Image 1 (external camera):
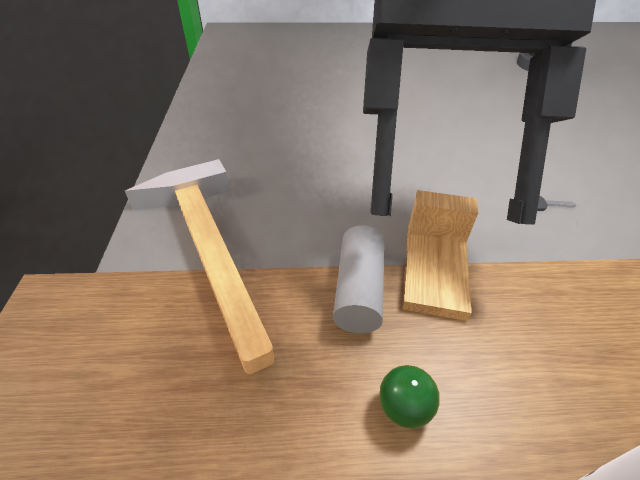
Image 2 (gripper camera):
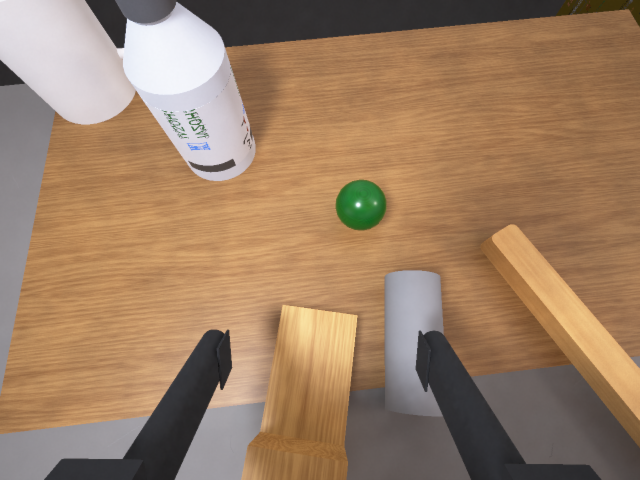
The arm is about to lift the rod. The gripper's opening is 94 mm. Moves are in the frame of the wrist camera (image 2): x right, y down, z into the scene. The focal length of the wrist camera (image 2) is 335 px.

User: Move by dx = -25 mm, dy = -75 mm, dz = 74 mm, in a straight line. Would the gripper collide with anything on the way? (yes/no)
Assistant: no

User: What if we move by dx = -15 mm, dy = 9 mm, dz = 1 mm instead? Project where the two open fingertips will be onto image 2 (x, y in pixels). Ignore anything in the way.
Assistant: (203, 365) and (387, 367)

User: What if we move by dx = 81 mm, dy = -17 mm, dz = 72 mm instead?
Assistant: (370, 293) and (501, 294)

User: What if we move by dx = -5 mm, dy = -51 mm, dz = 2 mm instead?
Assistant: (221, 248) and (405, 248)

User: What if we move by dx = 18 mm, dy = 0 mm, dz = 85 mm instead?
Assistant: (284, 312) and (408, 313)
